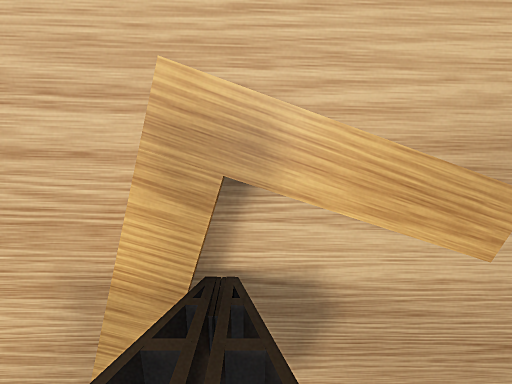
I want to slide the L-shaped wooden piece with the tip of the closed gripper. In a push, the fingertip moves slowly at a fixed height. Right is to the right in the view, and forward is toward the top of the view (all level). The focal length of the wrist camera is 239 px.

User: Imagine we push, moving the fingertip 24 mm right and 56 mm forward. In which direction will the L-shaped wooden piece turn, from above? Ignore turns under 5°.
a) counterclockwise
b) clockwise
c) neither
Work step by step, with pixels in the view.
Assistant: The push goes from (222, 293) to (294, 131).
In the view, it goes mostly up.
The center of mass is at (252, 221).
The push's line passes through the center of mass.
Pushing up, through the center of mass, slides it with almost no turn.
Answer: c
